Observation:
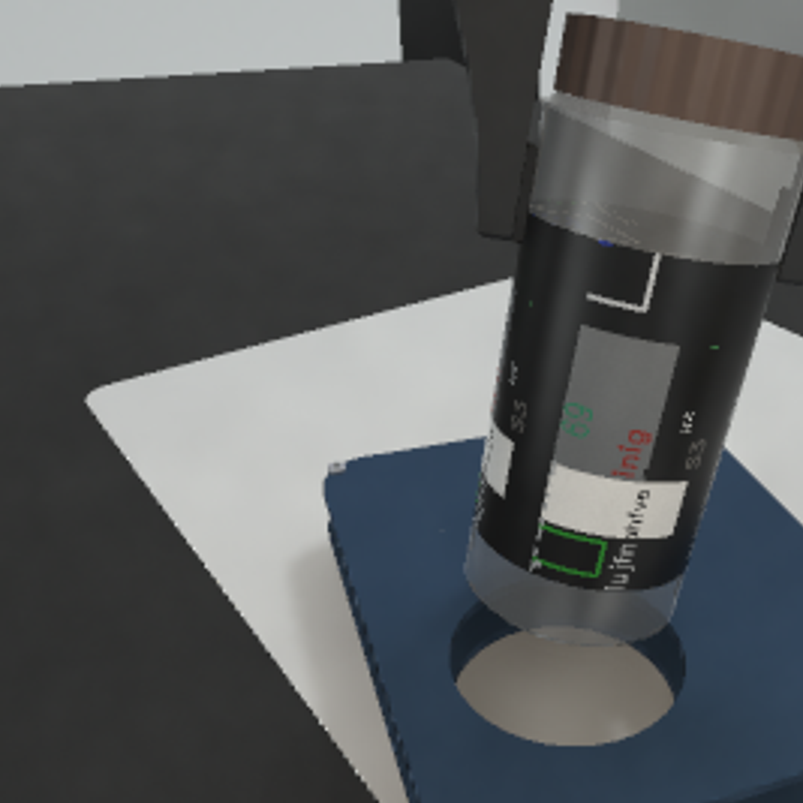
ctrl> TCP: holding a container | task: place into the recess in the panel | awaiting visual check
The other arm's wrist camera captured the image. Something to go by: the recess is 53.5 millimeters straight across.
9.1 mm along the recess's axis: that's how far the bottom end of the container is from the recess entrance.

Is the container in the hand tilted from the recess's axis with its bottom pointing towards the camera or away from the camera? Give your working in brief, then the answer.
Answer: If it were straight, the container would be seen about 49° from end-on
It's seen about 59° from end-on
Its top leans 59 - 49 = 10° away from the camera, so its bottom points towards the camera
Answer: Towards
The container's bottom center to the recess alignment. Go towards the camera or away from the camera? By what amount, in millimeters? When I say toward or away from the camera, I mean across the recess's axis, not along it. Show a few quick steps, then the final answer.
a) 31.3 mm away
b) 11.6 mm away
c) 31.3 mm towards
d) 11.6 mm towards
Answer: Bottom at (568, 588), recess at (567, 652)
Gap along the axis ≈ 9.1 mm
Pushed straight in, it lands at (566, 617)
Its miss has a component of 34.8 px away from the camera
Scale that way ≈ 3.0 px/mm
Offset = 34.8 / 3.0 = 11.6 mm
Answer: d
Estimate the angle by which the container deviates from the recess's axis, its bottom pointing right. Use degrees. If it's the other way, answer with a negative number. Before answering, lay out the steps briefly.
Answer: Bottom at (568, 588)
50 mm back along its center line: (616, 384)
If it were straight, that would be at (581, 396)
The difference has a component of 34.4 px right
At about 4.97 px/mm, that's 34.4 / 4.97 = 6.9 mm
Its top leans asin(6.9 / 50) = 8° that way, so its bottom points left
Answer: -8
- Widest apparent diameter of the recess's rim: 237 px
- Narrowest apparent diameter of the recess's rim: 168 px
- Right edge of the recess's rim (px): (685, 661)
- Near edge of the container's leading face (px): (566, 643)
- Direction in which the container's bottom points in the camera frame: [-0.17, 0.87, 0.46]
